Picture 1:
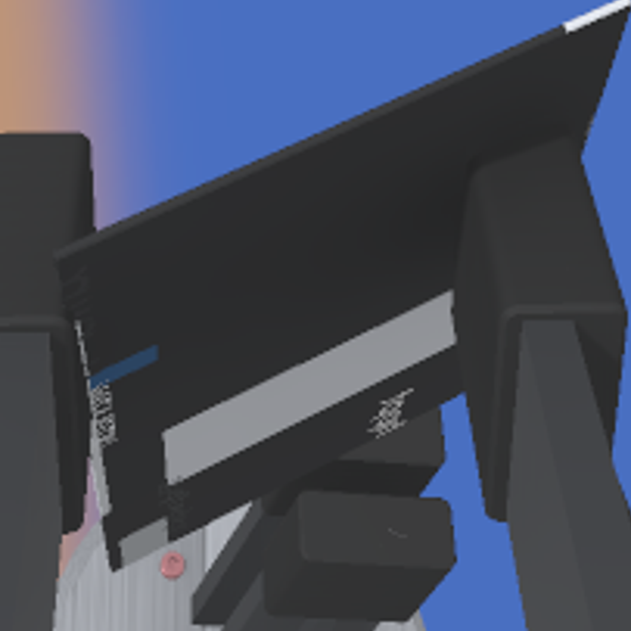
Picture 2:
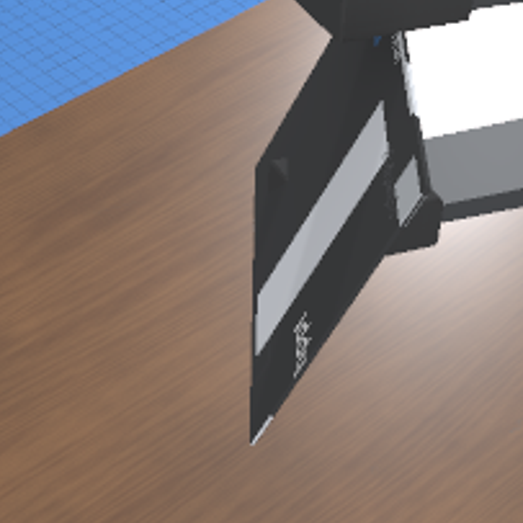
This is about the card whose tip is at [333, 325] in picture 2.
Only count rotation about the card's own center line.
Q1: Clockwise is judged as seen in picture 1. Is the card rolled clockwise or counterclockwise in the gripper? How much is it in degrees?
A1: Counterclockwise, 25 deg
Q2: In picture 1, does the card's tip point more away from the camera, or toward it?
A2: Away
